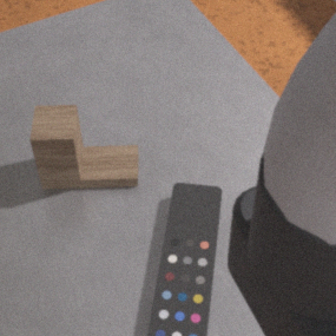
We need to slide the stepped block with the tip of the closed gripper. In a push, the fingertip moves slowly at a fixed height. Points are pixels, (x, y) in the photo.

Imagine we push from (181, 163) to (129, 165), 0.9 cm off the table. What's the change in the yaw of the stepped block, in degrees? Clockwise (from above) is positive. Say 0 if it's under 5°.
0
